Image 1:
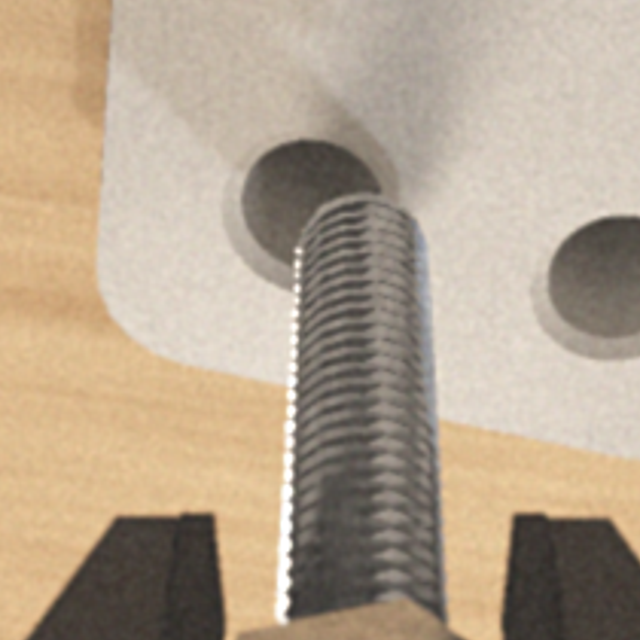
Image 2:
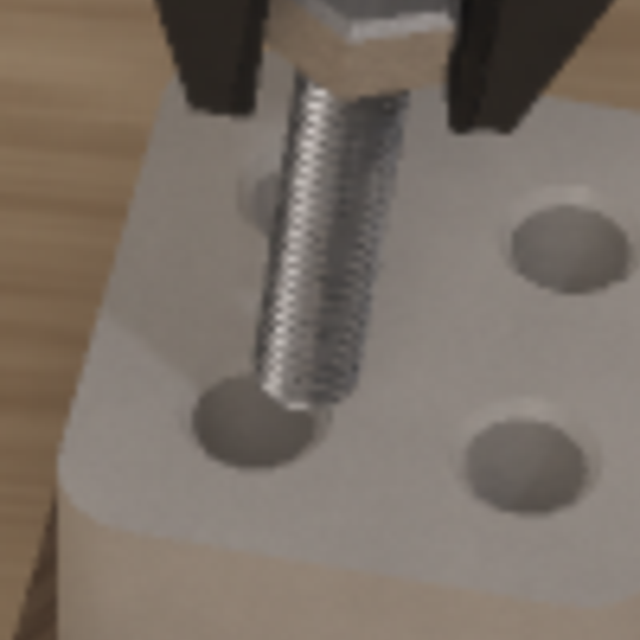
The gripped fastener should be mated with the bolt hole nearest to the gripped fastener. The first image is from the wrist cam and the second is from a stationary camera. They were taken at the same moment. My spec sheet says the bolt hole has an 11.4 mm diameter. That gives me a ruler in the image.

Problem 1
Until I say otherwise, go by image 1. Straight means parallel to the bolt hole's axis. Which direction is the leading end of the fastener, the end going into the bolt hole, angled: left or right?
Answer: left
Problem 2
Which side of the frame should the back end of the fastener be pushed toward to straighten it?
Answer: Left
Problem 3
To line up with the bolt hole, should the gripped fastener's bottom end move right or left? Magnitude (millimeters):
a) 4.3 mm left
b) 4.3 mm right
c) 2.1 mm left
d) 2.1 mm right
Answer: a
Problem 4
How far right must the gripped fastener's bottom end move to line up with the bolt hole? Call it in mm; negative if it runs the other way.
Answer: -4.3
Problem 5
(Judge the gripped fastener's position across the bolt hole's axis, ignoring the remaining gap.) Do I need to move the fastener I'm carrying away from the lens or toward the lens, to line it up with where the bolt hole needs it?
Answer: I need to move it away from the lens.
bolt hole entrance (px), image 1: (311,217)
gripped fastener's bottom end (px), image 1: (363,250)
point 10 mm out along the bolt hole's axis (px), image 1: (298,290)
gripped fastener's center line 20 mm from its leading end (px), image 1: (363,420)
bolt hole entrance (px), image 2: (254,411)
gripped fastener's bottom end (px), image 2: (305,372)
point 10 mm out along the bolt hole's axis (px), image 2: (257,338)
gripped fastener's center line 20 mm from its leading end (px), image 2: (329,223)
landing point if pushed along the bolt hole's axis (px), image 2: (303,408)
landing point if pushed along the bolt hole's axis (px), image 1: (368,215)
